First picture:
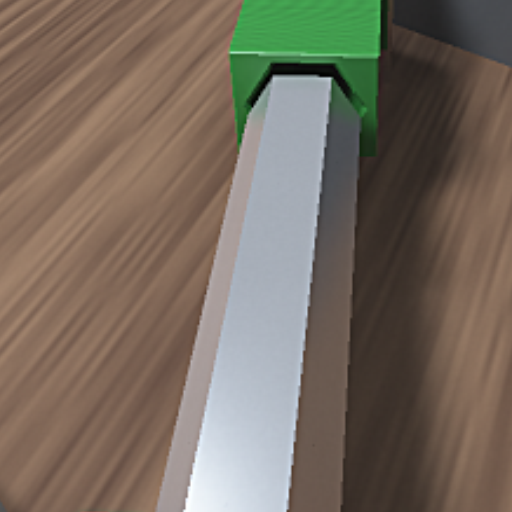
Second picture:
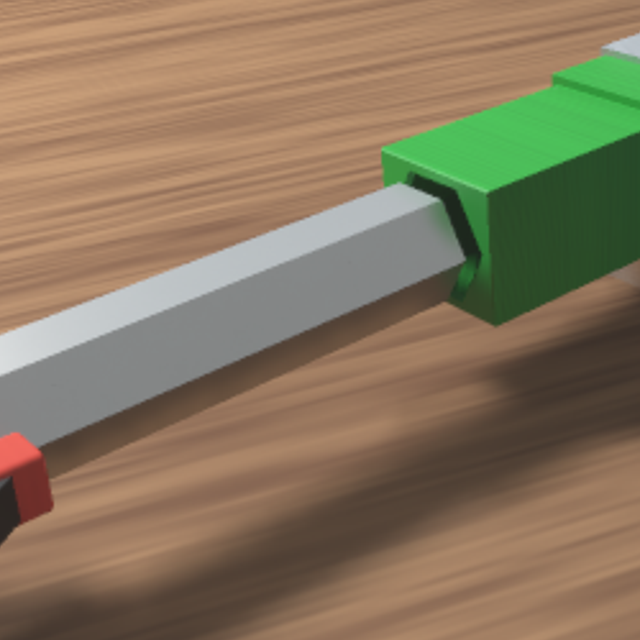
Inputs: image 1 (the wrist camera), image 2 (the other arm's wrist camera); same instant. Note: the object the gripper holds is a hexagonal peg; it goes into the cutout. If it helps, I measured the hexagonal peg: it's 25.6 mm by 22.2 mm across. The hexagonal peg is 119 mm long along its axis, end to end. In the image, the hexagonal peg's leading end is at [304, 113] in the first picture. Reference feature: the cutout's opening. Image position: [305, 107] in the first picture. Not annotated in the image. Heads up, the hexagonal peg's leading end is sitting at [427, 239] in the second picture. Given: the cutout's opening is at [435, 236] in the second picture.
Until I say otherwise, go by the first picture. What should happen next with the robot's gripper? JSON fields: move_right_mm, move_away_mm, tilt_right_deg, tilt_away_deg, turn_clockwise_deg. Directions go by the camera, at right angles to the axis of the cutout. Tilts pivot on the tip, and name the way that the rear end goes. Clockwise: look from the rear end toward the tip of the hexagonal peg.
{"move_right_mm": 0.0, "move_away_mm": 0.0, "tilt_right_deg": 0, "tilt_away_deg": 0, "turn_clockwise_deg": 0}
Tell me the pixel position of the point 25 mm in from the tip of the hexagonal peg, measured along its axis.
[294, 186]
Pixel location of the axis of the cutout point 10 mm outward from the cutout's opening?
[301, 134]
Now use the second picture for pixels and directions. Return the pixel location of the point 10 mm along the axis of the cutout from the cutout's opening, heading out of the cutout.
[397, 252]
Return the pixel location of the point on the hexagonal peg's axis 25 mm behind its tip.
[328, 281]
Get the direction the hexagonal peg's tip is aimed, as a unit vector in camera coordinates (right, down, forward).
[0.77, -0.31, 0.56]
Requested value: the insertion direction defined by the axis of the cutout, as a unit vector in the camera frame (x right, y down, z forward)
[0.77, -0.31, 0.55]
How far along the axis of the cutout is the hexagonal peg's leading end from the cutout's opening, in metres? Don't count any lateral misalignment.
0.002 m
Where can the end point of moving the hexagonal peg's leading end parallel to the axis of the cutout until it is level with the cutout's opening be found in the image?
[435, 236]
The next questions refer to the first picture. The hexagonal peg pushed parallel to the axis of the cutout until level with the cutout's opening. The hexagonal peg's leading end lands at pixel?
[305, 107]
